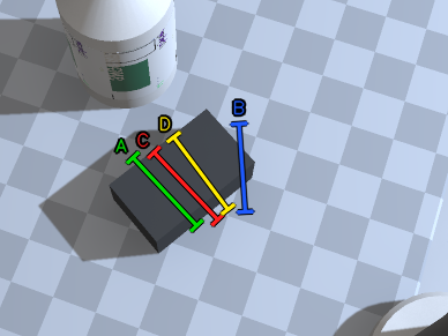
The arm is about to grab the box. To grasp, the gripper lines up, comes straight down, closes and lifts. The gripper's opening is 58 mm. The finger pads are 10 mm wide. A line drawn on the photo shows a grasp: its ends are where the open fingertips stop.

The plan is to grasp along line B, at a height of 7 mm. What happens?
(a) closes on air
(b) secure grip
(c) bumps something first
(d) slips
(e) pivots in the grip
d
